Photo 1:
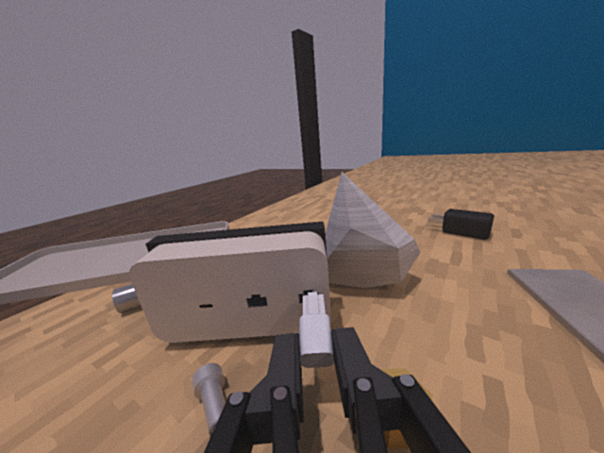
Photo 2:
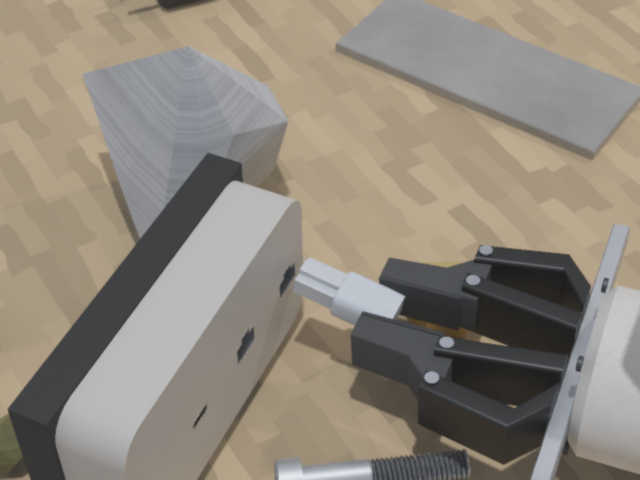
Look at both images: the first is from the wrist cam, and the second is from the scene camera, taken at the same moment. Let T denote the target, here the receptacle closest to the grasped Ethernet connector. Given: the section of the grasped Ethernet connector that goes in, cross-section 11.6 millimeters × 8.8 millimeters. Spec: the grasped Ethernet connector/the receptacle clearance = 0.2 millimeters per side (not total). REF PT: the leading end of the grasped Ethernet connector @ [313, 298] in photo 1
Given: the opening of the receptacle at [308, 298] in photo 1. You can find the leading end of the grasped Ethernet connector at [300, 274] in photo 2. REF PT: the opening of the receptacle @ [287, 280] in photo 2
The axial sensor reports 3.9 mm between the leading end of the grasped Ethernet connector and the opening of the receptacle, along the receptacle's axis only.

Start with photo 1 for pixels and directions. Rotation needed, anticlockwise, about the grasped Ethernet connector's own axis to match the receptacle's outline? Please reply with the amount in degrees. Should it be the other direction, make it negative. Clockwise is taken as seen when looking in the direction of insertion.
0
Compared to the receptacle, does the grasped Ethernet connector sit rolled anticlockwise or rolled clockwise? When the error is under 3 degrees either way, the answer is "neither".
neither
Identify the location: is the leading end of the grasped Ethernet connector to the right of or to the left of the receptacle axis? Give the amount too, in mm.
Right, 2.6 mm
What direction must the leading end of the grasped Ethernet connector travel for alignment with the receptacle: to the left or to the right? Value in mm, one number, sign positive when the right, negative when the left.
-2.6
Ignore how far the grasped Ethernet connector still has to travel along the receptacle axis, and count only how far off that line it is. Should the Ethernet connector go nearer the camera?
No
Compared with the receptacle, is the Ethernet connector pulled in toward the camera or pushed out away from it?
Pulled in
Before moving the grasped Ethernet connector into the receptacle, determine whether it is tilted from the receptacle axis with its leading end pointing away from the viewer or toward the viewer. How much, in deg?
Toward, 9 degrees
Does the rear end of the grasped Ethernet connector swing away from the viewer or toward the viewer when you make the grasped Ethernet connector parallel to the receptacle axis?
Toward
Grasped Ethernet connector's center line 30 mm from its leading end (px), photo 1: [316, 348]
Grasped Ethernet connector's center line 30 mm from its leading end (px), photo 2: [379, 310]
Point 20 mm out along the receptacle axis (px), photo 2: [340, 298]
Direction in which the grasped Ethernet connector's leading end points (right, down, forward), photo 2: [-0.90, -0.41, 0.18]
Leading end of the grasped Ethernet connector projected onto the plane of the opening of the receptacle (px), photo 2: [290, 270]
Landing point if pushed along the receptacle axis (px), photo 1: [313, 294]
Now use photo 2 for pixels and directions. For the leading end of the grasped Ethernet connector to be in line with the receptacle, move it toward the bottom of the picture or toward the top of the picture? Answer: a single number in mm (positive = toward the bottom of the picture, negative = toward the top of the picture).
3.6
